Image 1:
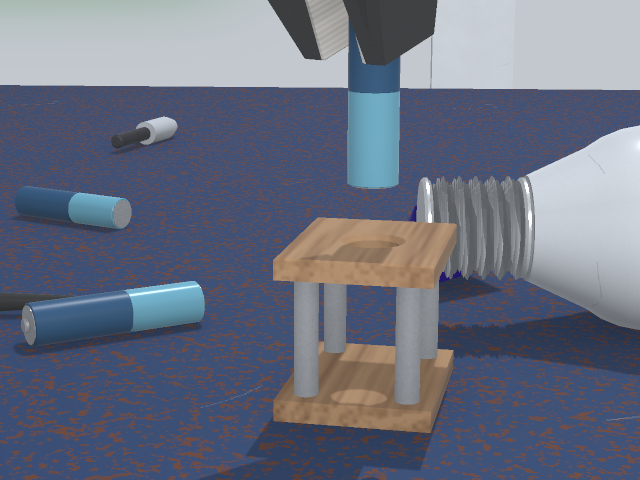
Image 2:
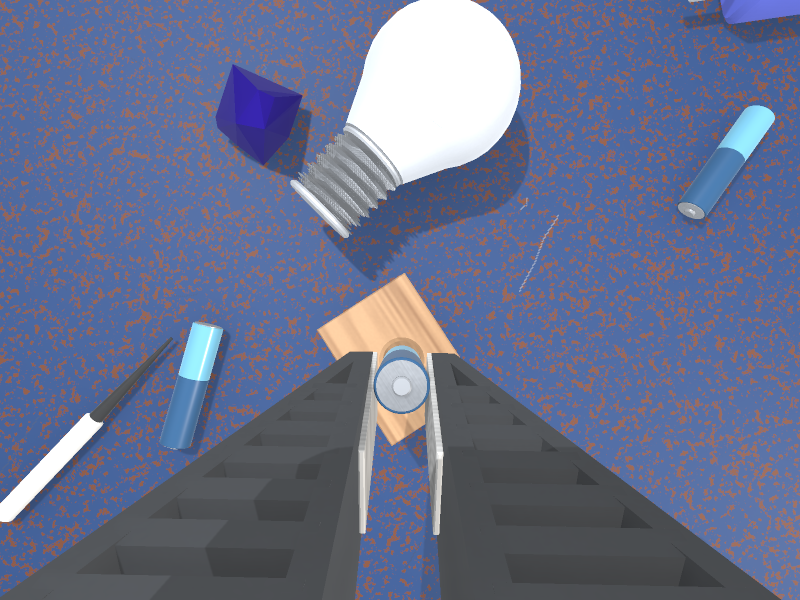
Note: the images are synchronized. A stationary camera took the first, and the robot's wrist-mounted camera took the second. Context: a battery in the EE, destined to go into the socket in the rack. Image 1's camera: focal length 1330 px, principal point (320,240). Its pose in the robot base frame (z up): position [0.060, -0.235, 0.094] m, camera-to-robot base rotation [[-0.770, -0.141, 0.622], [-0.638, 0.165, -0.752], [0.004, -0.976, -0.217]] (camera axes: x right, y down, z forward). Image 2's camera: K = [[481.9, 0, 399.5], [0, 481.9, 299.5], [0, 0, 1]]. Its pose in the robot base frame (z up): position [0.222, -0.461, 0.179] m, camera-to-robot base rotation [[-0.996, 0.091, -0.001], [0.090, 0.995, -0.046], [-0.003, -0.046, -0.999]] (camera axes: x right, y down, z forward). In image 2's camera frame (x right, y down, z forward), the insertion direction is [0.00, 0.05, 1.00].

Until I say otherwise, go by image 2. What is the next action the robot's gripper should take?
It's lined up and straight, so slide it straight in.
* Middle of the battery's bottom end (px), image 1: (372,184)
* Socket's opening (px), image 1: (373,240)
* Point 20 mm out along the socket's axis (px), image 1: (374,145)
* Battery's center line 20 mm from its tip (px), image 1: (374,87)
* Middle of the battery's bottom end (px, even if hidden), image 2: (401,364)
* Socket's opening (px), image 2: (401,360)
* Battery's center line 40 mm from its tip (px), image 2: (401,383)
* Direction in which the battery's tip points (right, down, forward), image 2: [0.00, 0.04, 1.00]
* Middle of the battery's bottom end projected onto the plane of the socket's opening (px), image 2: (401,361)
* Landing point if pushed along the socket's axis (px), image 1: (372,241)
